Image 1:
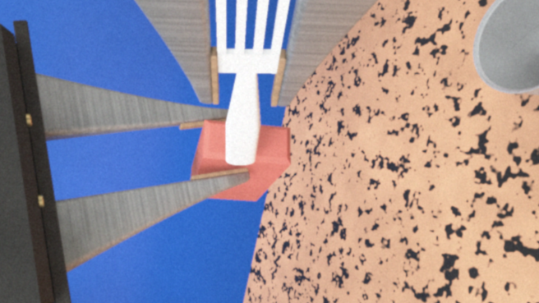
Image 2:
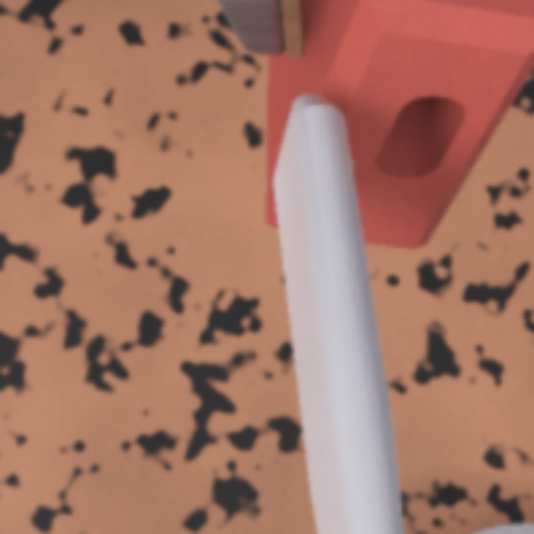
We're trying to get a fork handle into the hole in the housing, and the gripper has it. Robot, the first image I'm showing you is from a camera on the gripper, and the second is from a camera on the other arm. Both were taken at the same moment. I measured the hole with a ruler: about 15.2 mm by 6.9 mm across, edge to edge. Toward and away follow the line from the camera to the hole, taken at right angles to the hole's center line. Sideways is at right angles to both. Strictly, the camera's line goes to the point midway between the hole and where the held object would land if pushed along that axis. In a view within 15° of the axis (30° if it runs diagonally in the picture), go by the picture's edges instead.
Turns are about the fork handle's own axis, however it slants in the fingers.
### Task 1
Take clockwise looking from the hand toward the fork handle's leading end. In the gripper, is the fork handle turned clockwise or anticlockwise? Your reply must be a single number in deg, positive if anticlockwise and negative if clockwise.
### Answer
2
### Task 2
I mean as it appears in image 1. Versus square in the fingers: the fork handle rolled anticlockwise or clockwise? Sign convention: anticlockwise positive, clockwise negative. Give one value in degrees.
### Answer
2
